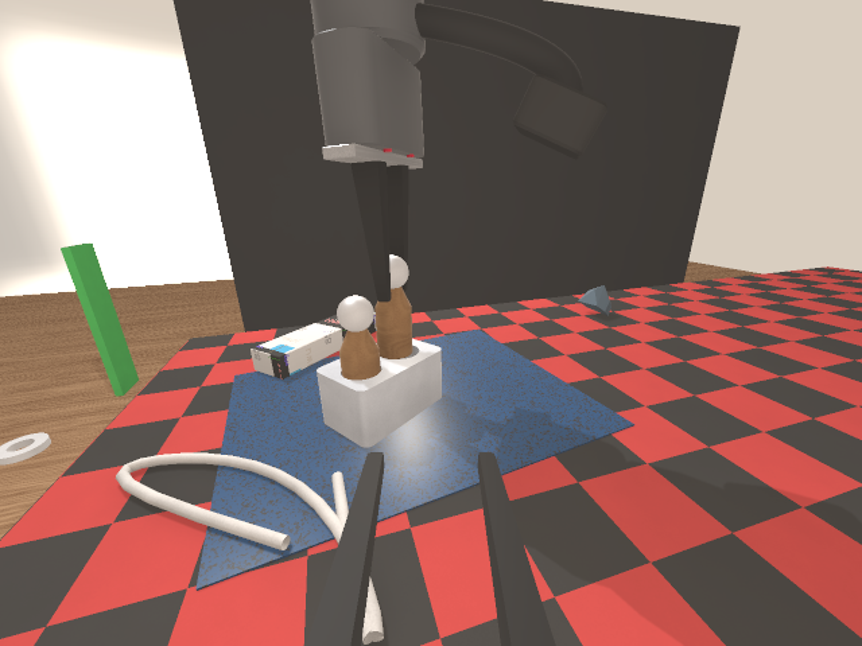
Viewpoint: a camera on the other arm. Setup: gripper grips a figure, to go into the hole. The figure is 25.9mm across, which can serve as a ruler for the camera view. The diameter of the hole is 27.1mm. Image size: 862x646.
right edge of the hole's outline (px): [419, 350]
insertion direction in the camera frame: [0.02, 0.94, 0.34]
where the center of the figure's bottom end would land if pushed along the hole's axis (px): [395, 352]
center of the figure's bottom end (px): [395, 352]
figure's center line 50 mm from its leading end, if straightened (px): [391, 286]
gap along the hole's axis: 0.4 mm
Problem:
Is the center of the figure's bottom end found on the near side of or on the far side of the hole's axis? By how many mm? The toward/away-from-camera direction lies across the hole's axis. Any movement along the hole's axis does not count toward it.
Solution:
Can't tell exactly from this view: probably between 10.0 mm to the near side and 1.0 mm to the far side. I'd look again from closer, or from another side.
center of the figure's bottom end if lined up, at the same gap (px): [401, 350]
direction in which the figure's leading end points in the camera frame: [0.00, 0.94, 0.33]
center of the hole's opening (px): [401, 351]
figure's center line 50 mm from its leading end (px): [392, 286]
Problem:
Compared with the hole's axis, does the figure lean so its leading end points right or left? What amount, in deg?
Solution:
left, 1 deg
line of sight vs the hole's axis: 66 deg
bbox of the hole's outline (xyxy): [383, 344, 419, 359]
